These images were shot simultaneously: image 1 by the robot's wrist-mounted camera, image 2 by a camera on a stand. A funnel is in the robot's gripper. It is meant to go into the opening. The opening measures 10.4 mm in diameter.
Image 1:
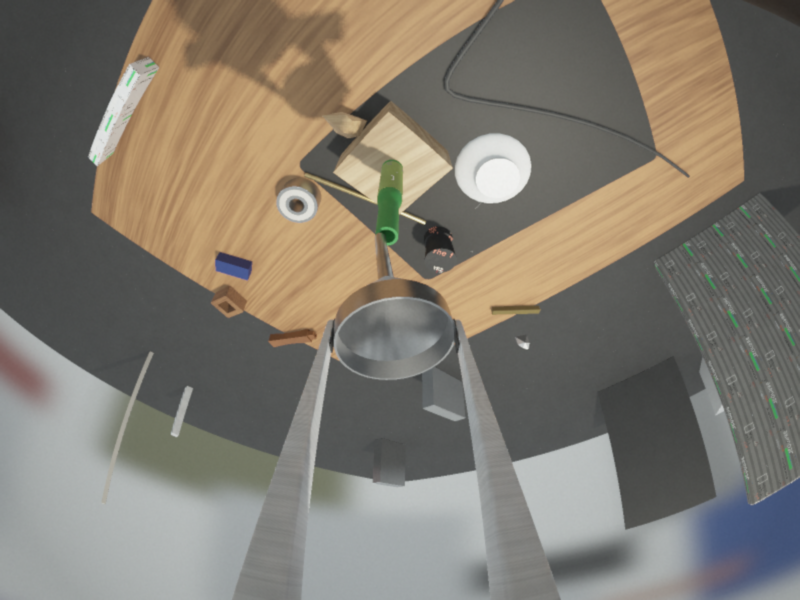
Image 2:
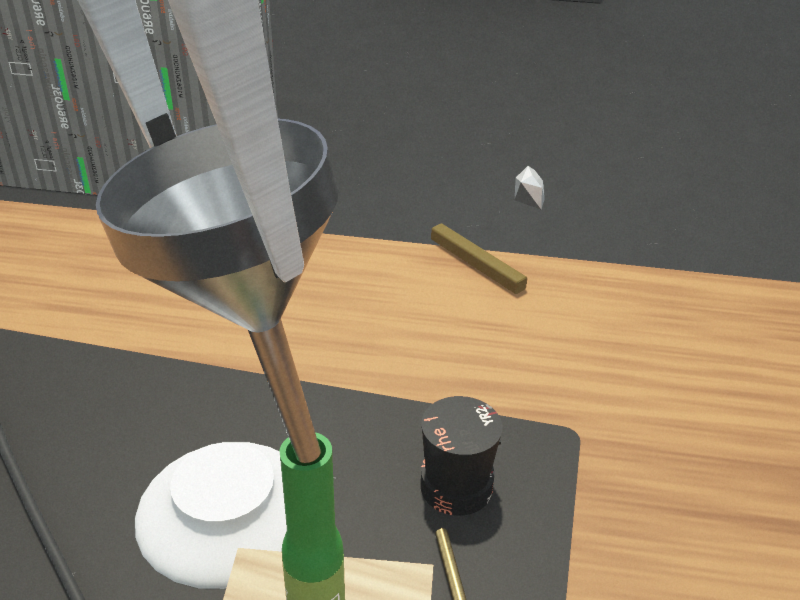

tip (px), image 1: (379, 237)
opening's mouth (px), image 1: (386, 236)
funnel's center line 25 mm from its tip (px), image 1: (383, 261)
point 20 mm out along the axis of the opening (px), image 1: (384, 258)
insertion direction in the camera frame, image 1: [0.02, -0.76, 0.66]
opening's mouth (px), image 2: (305, 450)
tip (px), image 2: (308, 453)
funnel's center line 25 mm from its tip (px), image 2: (283, 380)
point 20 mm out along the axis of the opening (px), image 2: (302, 394)
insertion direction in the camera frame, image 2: [-0.02, 0.79, 0.61]
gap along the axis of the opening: 3 mm
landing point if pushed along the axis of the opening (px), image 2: (308, 461)
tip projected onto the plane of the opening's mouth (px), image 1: (380, 234)

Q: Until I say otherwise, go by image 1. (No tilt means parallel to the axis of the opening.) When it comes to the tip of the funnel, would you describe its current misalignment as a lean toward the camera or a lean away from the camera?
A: Away

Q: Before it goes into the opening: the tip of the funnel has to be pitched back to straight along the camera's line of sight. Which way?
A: Toward the lens

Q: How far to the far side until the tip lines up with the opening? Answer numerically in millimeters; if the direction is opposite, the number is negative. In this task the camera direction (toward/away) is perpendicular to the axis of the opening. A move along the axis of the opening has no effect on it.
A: 1

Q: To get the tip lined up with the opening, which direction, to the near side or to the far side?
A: far side

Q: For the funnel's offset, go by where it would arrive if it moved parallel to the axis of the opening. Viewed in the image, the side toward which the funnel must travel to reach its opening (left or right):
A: Right

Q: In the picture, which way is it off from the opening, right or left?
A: left

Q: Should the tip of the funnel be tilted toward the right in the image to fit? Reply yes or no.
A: yes
